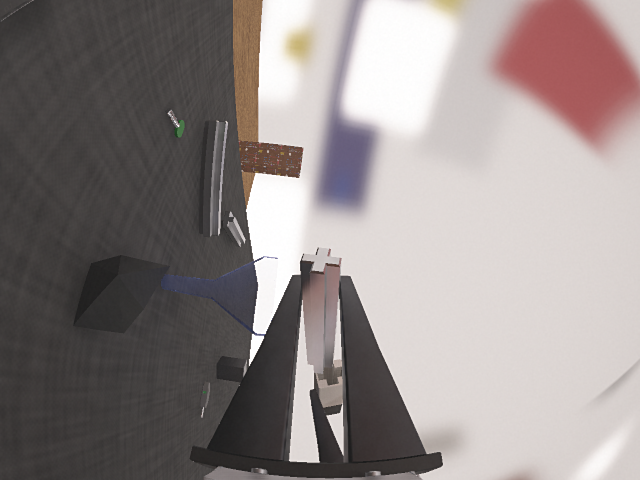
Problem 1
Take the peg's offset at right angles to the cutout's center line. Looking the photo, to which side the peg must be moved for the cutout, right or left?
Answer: Right
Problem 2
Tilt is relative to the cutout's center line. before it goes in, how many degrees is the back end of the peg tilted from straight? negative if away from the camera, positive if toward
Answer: +2°
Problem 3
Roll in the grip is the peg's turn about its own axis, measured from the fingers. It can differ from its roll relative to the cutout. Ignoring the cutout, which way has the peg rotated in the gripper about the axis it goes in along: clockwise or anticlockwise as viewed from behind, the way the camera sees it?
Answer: clockwise
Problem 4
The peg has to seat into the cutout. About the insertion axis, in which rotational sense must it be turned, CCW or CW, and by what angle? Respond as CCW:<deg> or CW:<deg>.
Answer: CCW:22
